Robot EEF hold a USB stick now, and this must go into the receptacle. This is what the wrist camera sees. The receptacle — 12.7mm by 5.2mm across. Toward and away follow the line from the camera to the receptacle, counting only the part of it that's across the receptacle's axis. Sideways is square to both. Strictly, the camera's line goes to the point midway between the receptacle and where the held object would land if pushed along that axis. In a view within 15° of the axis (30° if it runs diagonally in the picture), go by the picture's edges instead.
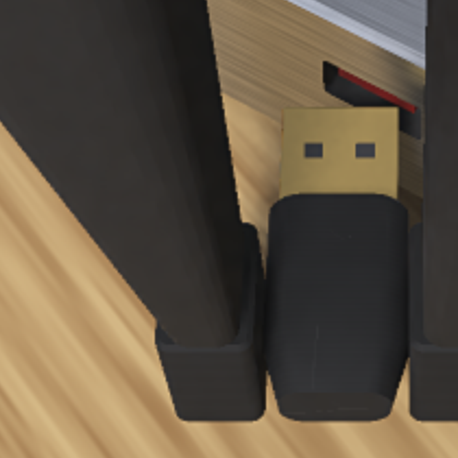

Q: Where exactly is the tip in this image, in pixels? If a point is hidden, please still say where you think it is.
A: (341, 118)
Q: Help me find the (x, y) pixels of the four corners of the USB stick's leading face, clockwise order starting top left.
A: (282, 105), (398, 105), (398, 131), (285, 131)
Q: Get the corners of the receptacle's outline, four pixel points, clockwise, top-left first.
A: (322, 58), (422, 109), (421, 141), (323, 91)
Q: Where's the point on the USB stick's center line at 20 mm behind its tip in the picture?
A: (337, 282)
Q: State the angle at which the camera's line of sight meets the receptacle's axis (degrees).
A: 57
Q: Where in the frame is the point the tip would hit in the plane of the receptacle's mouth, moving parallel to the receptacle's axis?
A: (367, 87)
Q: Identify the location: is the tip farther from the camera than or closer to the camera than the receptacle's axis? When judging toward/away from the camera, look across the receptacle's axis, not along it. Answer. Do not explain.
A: closer
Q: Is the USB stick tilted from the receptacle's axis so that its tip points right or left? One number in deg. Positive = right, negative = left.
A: -31
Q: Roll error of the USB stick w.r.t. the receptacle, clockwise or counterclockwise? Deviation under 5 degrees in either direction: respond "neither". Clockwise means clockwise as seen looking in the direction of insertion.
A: neither
